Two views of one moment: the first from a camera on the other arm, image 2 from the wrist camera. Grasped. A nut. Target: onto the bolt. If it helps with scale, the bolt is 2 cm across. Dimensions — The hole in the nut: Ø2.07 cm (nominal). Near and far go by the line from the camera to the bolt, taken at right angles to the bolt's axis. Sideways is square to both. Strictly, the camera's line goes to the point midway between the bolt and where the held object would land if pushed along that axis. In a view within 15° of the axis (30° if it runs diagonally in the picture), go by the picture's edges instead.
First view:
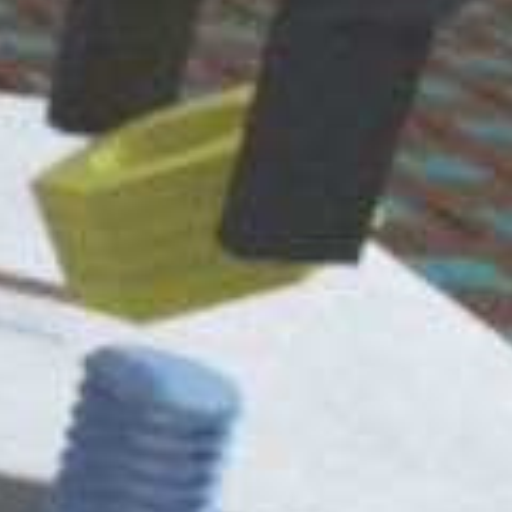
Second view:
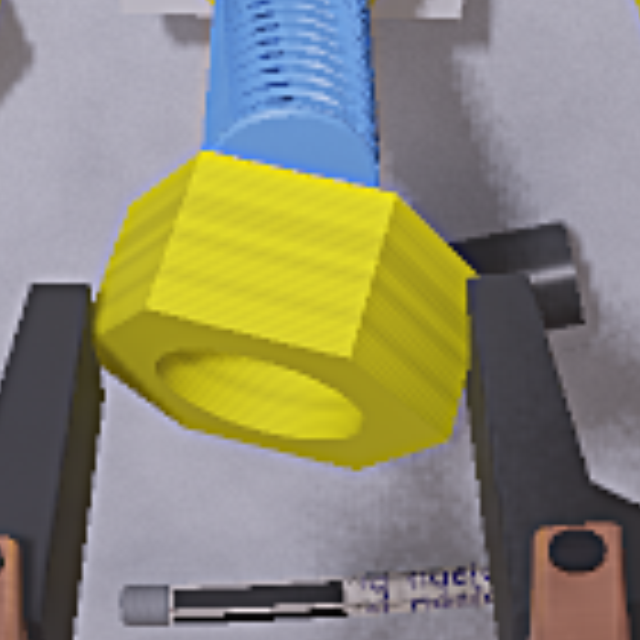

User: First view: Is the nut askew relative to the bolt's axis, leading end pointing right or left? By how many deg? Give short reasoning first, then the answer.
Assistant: Leading end at x=225, y=266
10 mm back along its center line: x=196, y=189
If it were straight, that would be at x=245, y=188
The difference has a component of 46.8 px left
At about 8.9 px/mm, that's 46.8 / 8.9 = 5.3 mm
Its back end leans asin(5.3 / 10) = 32° that way, so its leading end points right
So: 32° right
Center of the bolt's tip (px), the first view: x=164, y=374
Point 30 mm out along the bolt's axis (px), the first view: x=223, y=142
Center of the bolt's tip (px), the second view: x=290, y=184
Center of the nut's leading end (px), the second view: x=306, y=244
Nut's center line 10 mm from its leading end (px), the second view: x=279, y=332
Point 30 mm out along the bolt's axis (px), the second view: x=290, y=366
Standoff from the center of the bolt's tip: 15.0 mm
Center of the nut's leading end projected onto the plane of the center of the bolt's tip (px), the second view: x=305, y=159
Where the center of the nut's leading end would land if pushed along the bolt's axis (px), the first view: x=195, y=381
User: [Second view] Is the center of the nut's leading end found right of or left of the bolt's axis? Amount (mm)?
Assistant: 1.6 mm right
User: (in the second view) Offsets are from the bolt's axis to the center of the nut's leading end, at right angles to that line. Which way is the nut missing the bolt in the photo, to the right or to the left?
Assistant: It's missing it to the right.
